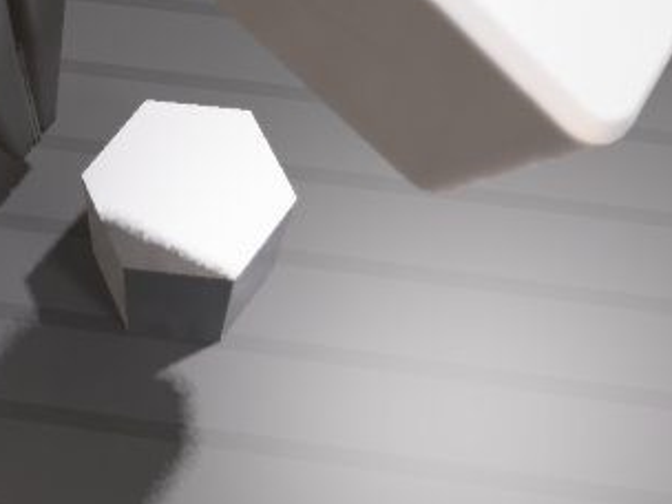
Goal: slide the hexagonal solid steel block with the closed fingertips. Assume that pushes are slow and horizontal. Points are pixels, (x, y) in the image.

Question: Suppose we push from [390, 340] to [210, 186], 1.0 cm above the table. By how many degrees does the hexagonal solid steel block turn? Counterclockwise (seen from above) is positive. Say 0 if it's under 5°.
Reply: 32
